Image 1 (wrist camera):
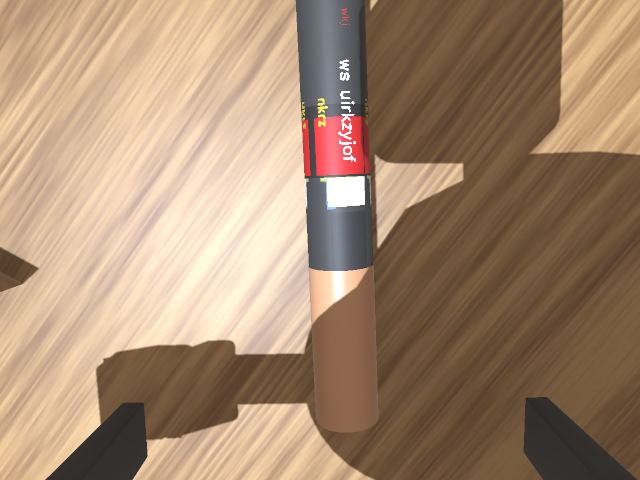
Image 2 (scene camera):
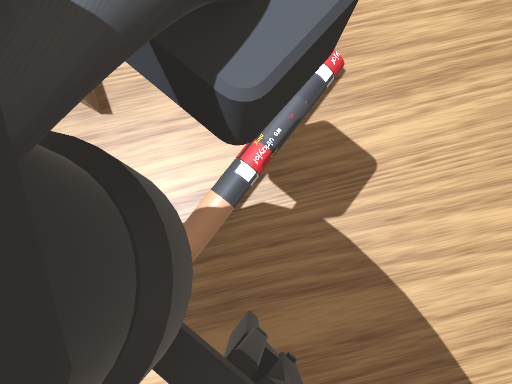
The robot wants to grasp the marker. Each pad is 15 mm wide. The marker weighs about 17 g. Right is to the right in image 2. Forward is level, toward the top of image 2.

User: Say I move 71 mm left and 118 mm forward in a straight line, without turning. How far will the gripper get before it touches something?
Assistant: About 40 mm
